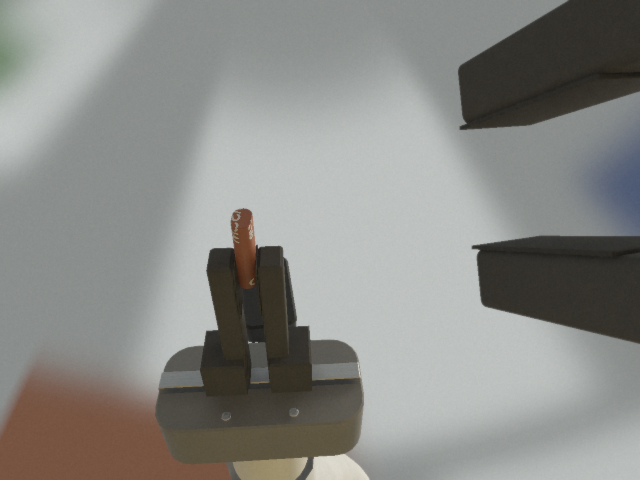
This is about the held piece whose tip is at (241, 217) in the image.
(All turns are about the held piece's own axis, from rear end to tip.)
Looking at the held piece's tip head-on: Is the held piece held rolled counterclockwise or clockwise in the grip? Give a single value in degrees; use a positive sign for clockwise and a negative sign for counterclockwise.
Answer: +5
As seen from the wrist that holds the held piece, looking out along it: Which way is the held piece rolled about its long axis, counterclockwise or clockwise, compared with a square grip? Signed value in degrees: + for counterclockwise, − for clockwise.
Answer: +5
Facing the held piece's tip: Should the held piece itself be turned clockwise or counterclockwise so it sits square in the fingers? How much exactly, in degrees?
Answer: counterclockwise, 5°
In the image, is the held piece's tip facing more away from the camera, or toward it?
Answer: toward
